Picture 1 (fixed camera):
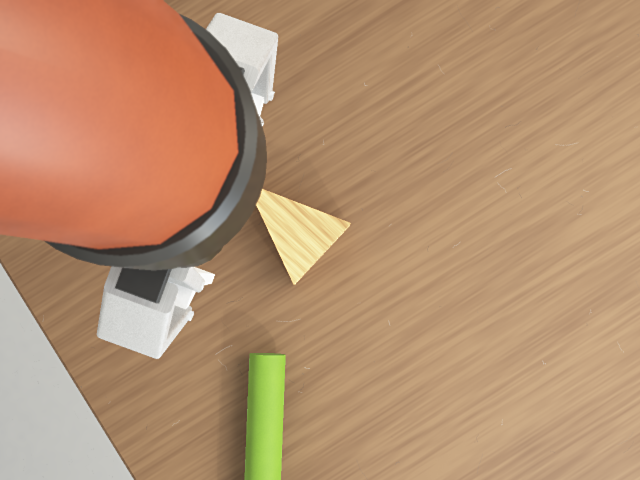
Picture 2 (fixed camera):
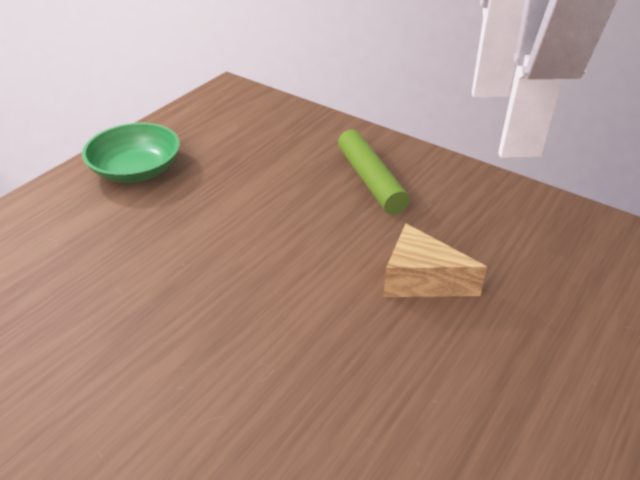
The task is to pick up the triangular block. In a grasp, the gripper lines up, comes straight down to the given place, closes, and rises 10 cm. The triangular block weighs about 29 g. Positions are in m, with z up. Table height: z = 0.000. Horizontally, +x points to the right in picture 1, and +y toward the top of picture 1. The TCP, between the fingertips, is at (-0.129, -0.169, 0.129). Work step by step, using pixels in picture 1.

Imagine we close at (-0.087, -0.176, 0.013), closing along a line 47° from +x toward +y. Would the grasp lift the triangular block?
Open fingertips: (263, 270) and (335, 194)
Their height above the table: 0.013 m
Way in: clear.
The fingers overlap it by 0.015 m from their tips.
Width at the pads: 0.044 m
Once gripped, the pads press on it about 20° from head-on.
Weight: about 29 g
Center of mass: (297, 231), 0.002 m horizontally from the middle of where it's gripped
The pads can hold that.
Answer: Yes.
